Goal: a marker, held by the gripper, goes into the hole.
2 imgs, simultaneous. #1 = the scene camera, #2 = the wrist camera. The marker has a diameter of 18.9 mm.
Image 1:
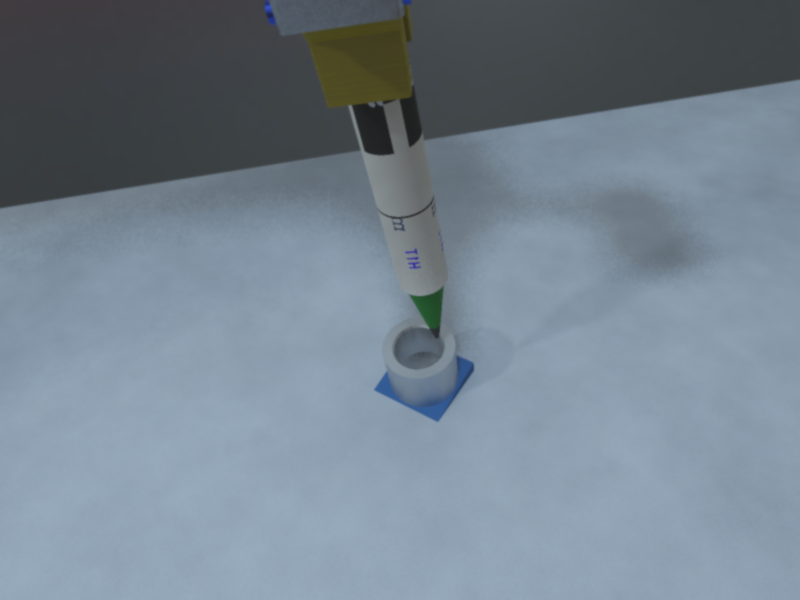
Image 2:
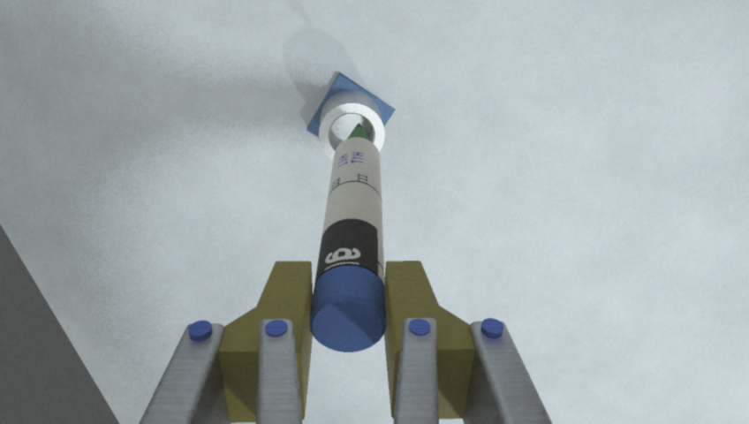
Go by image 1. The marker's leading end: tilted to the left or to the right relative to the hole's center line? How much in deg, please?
Right, 3.3 deg
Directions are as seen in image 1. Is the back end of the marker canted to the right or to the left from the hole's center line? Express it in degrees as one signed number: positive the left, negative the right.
3.3
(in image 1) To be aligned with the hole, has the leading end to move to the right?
No
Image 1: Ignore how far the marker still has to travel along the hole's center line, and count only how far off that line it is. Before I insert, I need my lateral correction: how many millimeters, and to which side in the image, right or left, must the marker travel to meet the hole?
8.6 mm, left
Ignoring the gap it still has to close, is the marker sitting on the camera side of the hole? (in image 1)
Yes
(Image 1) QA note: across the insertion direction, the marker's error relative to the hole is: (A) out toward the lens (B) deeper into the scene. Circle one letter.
A
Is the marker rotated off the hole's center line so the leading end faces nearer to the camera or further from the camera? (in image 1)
Nearer
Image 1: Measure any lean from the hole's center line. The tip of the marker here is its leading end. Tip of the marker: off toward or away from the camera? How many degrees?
Toward, 3.5°
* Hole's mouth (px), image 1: [418, 346]
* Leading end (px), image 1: [437, 336]
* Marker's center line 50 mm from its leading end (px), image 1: [417, 252]
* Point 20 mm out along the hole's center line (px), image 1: [413, 320]
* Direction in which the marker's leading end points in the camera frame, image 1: [0.19, 0.65, 0.73]
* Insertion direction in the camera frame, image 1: [0.13, 0.62, 0.78]
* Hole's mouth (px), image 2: [351, 135]
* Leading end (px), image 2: [359, 125]
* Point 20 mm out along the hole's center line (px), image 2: [352, 149]
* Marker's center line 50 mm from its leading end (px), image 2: [356, 173]
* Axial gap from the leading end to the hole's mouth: 11.0 mm
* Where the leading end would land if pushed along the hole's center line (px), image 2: [358, 118]
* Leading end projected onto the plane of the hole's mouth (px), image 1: [438, 351]
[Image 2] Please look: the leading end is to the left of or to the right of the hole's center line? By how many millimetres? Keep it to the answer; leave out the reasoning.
Right, 3.9 mm
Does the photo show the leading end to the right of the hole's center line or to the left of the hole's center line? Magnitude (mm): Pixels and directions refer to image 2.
Right, 3.9 mm
